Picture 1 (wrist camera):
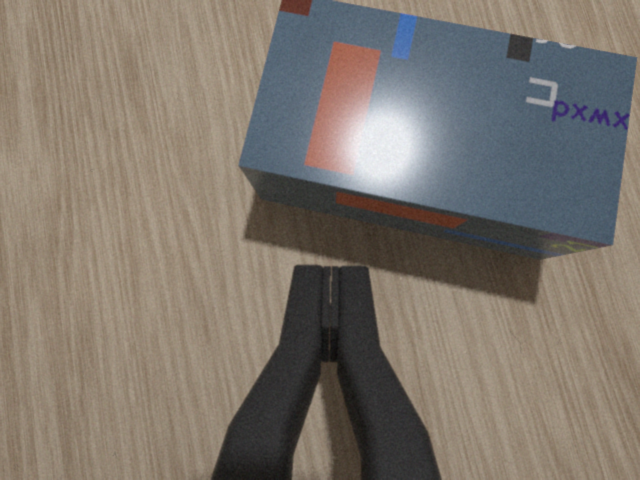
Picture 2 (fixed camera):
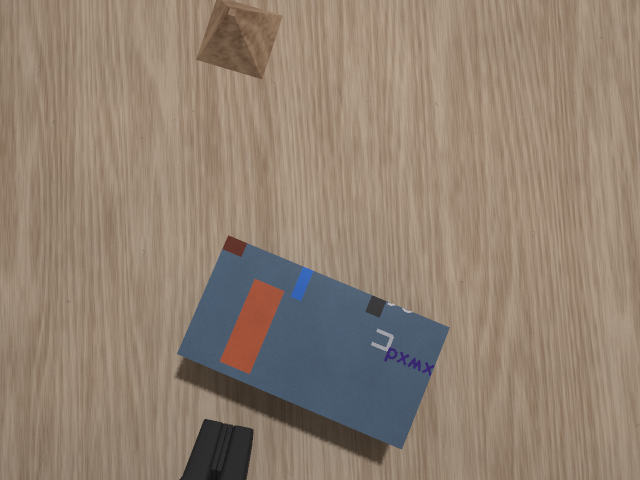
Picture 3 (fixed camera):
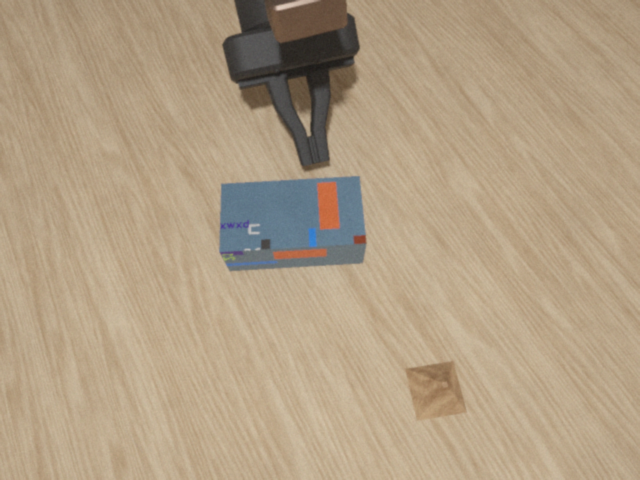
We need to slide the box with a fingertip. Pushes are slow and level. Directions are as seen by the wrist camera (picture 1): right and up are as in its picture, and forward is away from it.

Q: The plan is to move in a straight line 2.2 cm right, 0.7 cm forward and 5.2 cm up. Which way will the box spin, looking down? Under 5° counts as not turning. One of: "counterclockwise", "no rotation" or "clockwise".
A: clockwise

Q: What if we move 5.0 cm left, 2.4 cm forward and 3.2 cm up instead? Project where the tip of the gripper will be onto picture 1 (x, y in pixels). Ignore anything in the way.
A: [202, 197]

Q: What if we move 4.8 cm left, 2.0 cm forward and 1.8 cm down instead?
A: [204, 326]
